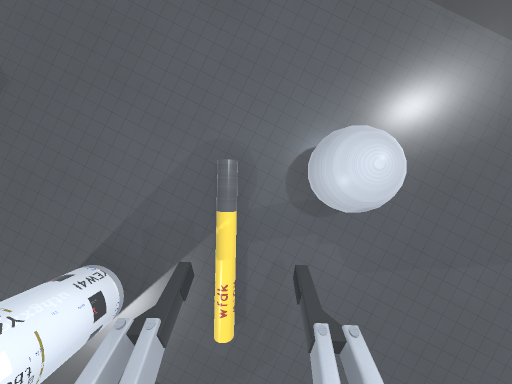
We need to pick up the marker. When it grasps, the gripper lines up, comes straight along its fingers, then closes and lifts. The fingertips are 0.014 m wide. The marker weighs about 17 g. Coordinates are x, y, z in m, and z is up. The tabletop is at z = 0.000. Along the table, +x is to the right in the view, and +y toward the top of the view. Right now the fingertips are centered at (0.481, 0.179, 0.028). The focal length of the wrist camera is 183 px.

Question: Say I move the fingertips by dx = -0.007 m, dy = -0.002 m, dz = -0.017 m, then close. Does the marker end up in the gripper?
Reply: Yes.
